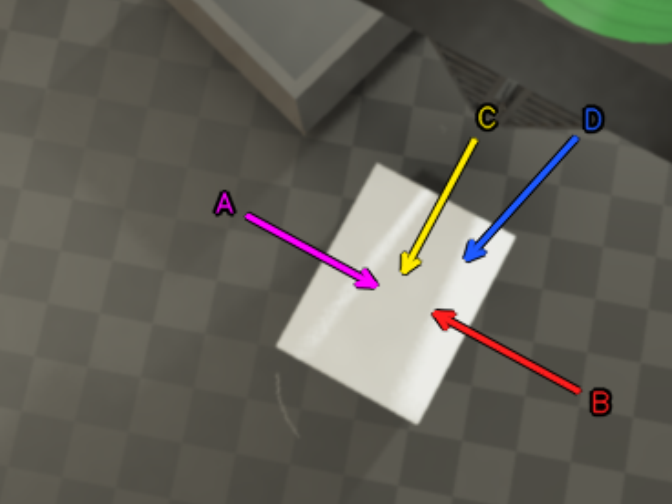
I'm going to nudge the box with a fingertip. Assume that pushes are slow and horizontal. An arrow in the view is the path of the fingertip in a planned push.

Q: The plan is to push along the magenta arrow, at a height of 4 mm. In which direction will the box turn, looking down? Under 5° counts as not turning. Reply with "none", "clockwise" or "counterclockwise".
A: none

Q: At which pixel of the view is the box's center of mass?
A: (394, 292)

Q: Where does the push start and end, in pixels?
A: From (248, 216) to (374, 284)
